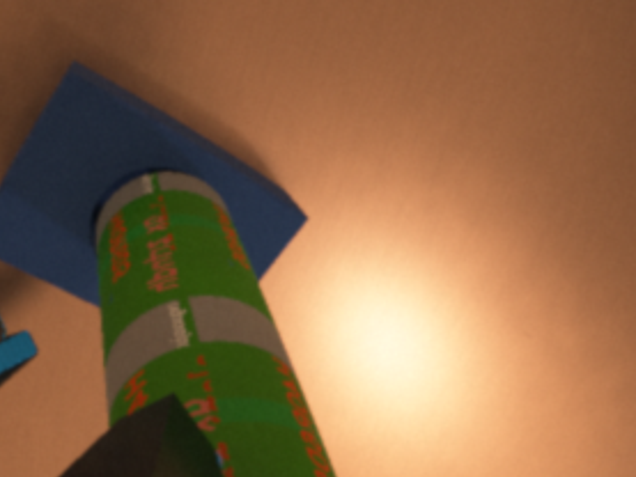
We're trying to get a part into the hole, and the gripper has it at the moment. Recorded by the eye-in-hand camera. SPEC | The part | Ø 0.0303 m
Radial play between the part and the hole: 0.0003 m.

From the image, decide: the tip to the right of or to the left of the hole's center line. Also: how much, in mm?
1.6 mm right
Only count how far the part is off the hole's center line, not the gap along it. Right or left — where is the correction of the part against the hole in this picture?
Left
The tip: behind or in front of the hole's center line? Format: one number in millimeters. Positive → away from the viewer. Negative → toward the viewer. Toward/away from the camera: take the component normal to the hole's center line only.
-1.2
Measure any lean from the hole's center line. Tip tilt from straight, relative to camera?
6.4° toward the camera.
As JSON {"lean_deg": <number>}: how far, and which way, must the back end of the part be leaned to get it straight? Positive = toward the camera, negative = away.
{"lean_deg": 6.4}
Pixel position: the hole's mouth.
x=155, y=230
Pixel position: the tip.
x=162, y=229
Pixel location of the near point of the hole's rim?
x=140, y=169
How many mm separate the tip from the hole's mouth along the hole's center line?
4.2 mm
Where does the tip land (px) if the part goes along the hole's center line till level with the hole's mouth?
x=161, y=223
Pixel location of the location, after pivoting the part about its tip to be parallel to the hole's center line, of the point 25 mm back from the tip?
x=174, y=274
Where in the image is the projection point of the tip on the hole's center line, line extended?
x=157, y=236
